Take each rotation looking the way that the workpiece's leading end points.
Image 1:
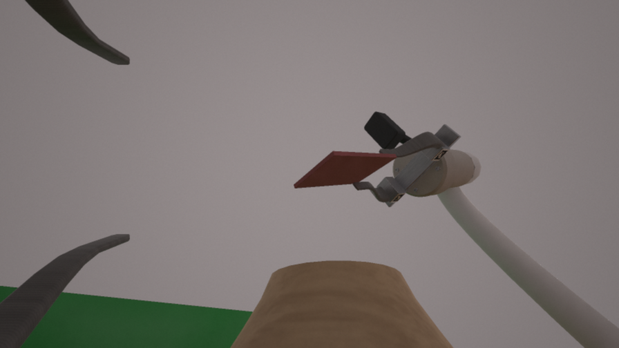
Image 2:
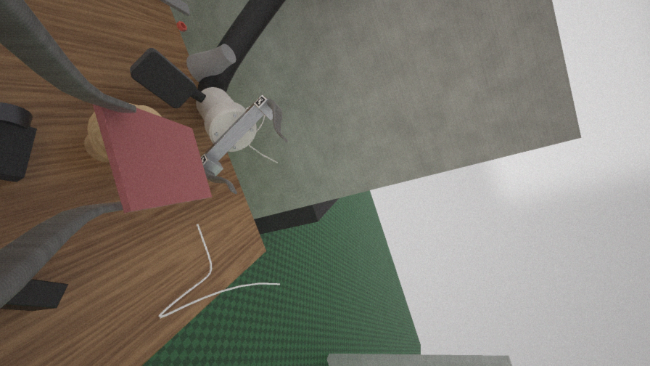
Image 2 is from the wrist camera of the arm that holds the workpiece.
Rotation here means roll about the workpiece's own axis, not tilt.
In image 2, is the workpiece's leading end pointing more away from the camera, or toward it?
away
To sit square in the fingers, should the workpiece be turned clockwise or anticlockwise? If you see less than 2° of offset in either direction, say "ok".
clockwise
